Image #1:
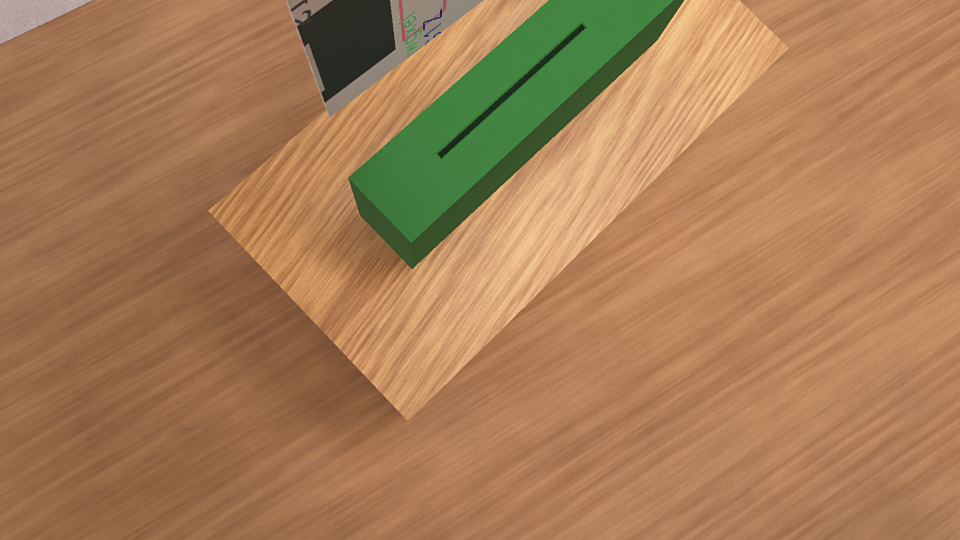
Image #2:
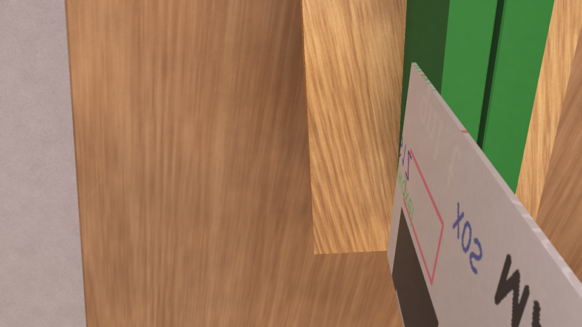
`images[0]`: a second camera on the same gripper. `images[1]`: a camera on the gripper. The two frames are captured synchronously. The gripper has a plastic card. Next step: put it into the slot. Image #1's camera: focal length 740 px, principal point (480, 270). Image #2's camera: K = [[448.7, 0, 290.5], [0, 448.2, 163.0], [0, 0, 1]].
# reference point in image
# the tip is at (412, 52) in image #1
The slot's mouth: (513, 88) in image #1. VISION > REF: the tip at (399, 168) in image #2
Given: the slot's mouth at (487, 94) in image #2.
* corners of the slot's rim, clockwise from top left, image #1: (439, 151), (579, 24), (583, 28), (443, 155)
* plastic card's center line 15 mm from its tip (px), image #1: (410, 22)
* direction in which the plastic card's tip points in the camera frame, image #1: [-0.05, 0.19, 0.98]
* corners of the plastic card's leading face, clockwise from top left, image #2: (410, 68), (414, 68), (390, 249), (387, 249)
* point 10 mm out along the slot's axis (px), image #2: (504, 109)
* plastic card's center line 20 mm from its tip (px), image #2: (416, 214)
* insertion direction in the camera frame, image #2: [0.00, -0.47, 0.88]
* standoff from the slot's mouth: 7.7 mm
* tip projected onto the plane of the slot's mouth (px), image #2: (393, 154)
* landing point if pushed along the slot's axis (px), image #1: (412, 65)

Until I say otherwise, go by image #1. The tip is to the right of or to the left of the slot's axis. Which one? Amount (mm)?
left, 27.2 mm

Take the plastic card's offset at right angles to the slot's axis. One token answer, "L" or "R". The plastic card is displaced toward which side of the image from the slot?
L

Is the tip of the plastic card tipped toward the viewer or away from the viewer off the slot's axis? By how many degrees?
toward, 1°

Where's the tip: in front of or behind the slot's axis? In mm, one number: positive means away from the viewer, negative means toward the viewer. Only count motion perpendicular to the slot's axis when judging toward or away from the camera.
1.8

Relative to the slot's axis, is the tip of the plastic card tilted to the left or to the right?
right

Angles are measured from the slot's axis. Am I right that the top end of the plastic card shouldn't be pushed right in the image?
No

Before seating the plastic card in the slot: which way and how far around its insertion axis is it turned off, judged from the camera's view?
clockwise 4°

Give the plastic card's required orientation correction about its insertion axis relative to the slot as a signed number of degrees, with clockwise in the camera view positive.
-4°
